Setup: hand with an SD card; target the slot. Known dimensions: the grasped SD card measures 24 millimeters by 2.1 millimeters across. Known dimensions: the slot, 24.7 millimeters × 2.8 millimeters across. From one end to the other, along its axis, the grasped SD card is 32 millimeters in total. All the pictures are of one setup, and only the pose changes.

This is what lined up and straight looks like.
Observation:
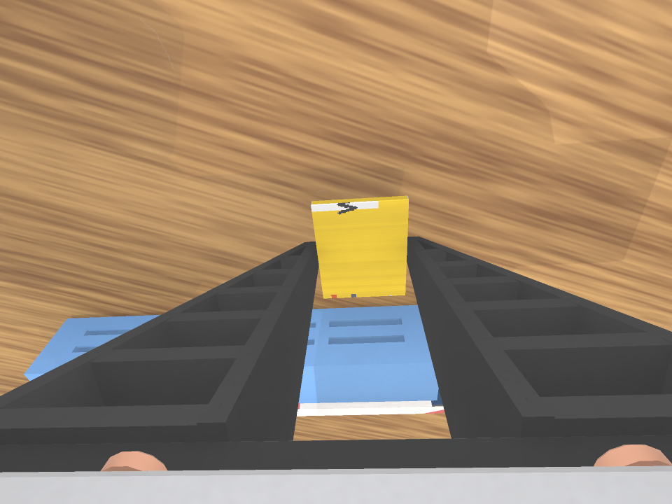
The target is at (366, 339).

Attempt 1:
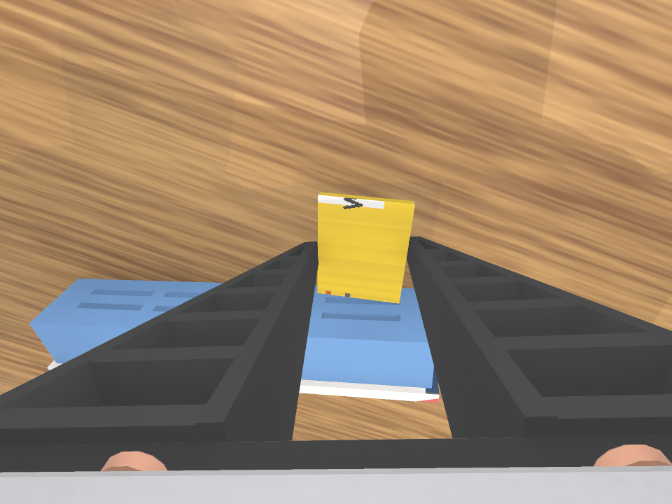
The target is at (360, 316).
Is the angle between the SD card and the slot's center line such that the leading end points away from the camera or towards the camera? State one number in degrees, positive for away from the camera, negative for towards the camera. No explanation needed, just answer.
0
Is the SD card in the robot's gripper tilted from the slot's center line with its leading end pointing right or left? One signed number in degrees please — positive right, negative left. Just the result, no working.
-6
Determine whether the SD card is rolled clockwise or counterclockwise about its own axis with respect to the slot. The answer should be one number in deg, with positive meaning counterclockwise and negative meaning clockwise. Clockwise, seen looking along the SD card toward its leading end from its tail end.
-1
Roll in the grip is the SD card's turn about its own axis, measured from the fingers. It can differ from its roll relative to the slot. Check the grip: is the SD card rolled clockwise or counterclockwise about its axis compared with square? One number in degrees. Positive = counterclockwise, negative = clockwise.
-7

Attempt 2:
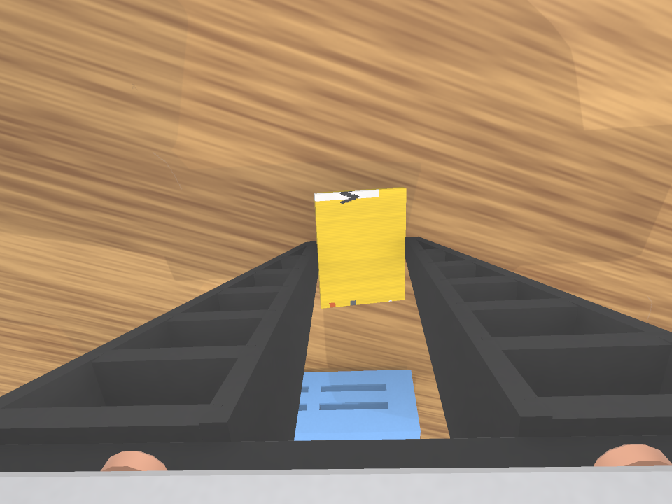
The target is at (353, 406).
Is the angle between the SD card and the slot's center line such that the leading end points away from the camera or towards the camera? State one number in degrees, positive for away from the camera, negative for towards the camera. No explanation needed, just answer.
-19
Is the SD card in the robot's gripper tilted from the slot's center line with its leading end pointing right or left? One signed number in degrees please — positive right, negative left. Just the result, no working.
-2
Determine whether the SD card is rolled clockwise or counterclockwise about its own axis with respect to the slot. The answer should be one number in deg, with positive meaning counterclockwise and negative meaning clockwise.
11
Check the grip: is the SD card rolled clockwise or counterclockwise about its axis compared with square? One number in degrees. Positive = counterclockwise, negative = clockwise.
12

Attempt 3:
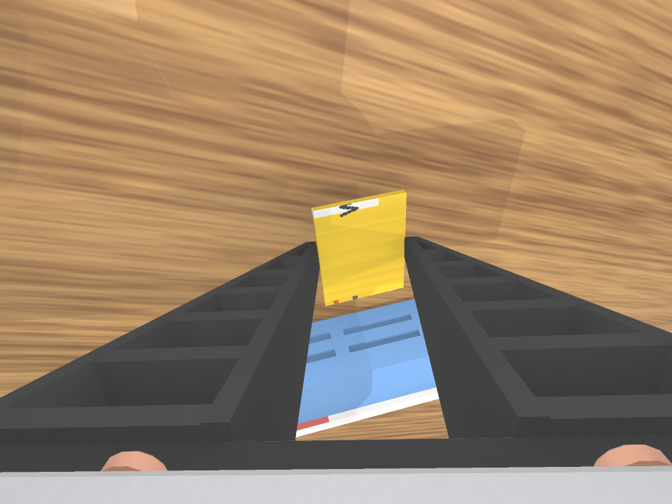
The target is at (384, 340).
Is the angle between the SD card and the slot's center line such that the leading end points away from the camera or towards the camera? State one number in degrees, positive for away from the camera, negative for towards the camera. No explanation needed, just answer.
-2
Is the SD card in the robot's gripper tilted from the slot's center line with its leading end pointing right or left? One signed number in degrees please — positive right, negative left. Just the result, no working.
0
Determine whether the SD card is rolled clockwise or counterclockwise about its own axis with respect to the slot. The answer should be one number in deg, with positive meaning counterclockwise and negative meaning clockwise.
1
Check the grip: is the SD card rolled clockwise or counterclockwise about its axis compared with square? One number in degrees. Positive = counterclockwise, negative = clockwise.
16

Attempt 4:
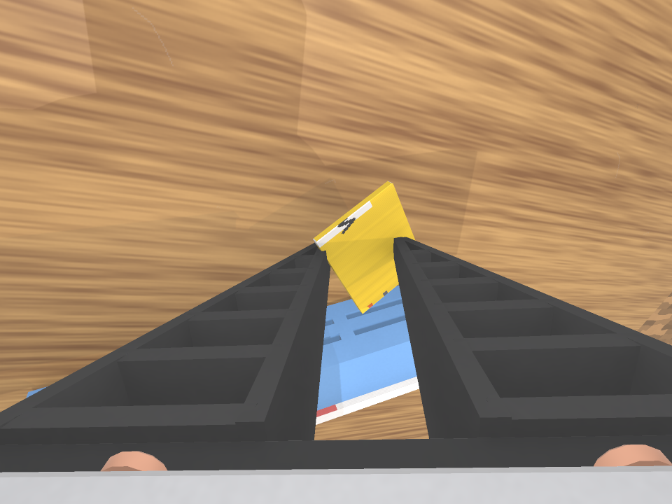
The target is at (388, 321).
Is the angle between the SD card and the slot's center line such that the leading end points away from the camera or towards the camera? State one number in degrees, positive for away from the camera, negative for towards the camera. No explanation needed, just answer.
11
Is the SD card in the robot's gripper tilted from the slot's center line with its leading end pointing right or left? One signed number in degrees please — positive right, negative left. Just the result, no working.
18
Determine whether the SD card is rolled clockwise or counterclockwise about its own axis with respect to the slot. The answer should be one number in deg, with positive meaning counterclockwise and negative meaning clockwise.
12
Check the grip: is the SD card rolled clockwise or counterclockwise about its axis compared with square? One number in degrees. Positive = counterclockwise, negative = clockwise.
33

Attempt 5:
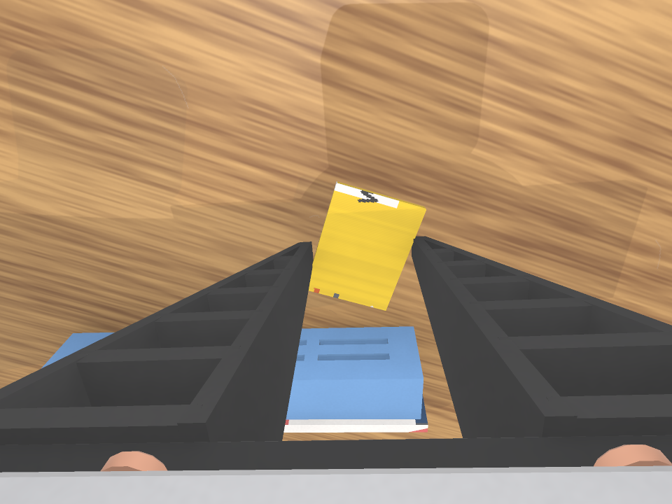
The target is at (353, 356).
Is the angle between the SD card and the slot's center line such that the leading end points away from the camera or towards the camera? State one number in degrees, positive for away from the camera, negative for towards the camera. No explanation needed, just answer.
-6
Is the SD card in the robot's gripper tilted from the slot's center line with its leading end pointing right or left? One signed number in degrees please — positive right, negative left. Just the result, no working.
-20
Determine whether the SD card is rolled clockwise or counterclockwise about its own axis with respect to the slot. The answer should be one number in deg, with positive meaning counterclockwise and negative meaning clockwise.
1
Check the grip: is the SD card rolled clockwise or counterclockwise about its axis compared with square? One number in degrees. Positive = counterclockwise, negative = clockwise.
1
